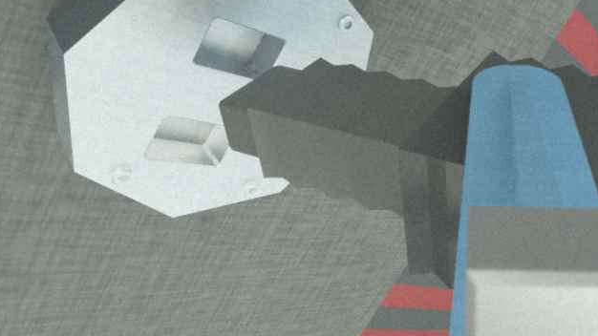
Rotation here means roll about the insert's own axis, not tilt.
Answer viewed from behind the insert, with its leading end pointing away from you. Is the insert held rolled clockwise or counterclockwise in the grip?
Counterclockwise
